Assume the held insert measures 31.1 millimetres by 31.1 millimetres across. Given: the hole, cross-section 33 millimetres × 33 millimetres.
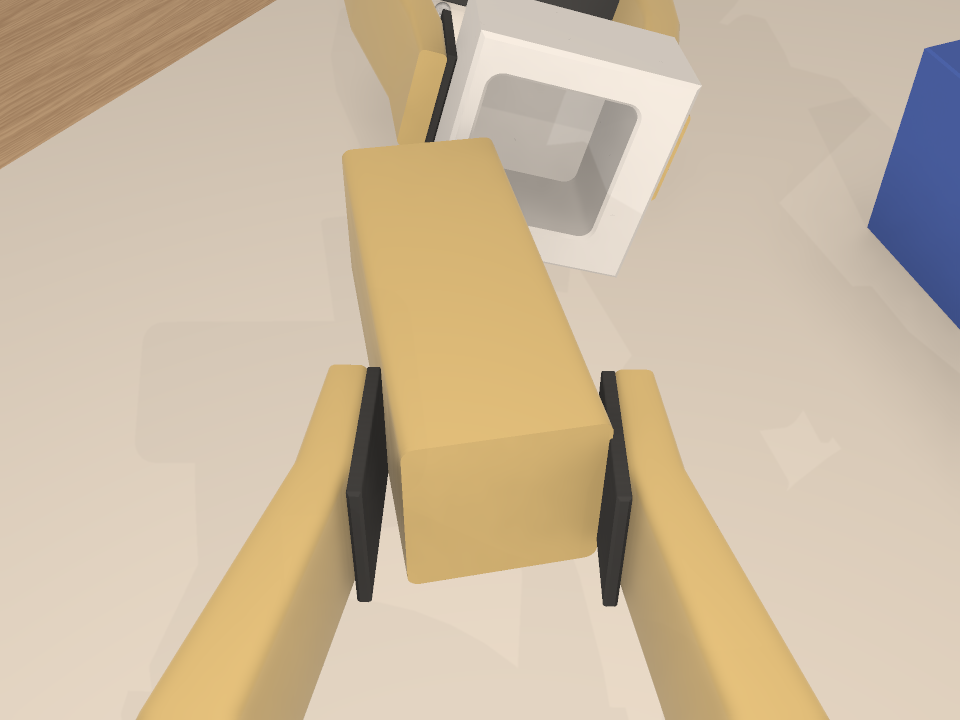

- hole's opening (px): [543, 162]
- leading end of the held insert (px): [420, 208]
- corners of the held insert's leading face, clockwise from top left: [341, 150], [493, 136], [490, 260], [352, 275]
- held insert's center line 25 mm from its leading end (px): [440, 278]
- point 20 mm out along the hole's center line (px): [555, 210]
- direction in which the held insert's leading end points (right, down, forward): [-0.20, -0.65, 0.73]
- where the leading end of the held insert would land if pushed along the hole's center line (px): [419, 189]
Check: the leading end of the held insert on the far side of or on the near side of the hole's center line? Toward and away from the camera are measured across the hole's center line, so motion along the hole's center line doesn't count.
far side
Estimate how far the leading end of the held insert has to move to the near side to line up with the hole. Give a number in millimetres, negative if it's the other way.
2
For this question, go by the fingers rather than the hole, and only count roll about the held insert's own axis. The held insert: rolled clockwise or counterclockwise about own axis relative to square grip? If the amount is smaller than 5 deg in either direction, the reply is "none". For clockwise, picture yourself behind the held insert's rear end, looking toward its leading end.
none
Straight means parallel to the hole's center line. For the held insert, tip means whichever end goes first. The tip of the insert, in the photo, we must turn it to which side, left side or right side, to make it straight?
right
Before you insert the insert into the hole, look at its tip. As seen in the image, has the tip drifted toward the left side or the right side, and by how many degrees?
The left side, 7.0 degrees
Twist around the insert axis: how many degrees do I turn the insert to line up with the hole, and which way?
15.6°, clockwise
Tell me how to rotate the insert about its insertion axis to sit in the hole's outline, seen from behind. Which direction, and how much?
Clockwise, 15.6 degrees
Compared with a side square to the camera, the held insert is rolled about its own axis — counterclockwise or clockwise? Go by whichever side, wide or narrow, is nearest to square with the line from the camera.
clockwise
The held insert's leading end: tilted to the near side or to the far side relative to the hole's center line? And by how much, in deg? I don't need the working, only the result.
near side, 3.1 deg
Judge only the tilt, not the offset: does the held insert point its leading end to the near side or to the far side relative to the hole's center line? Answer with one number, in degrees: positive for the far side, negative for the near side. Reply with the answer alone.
-3.1
